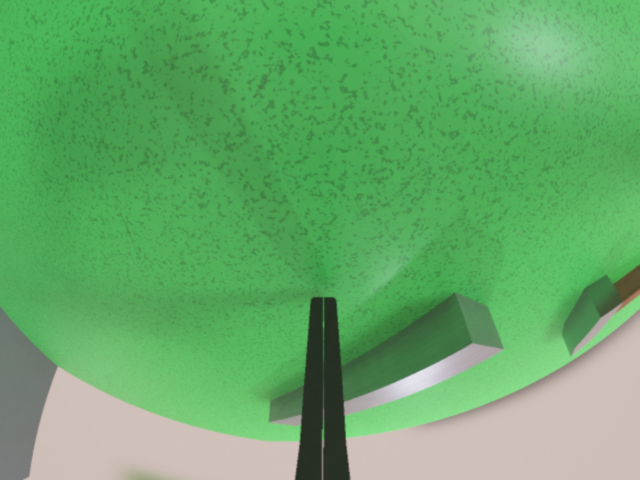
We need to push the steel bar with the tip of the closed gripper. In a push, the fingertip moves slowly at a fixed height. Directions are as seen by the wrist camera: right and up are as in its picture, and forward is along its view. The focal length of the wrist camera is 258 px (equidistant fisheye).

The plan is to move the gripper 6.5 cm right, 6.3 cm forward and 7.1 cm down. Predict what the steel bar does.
It slides, and turns clockwise by about 25° (seen from above).

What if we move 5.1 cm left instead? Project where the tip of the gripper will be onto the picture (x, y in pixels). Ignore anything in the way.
(203, 296)

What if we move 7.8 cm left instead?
(155, 292)
